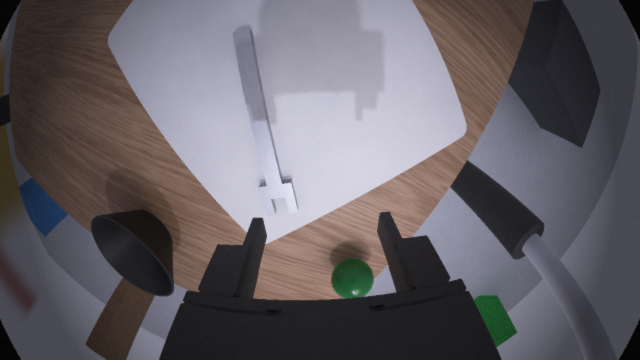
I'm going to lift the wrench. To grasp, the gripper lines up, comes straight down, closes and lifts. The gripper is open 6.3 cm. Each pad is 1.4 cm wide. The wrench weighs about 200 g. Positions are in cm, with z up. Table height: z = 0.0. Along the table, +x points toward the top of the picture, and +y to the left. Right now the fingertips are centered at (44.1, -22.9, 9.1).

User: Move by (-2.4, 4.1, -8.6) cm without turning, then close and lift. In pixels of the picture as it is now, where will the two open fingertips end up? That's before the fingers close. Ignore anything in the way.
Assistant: (245, 188) and (308, 185)

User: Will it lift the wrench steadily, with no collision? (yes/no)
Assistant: yes
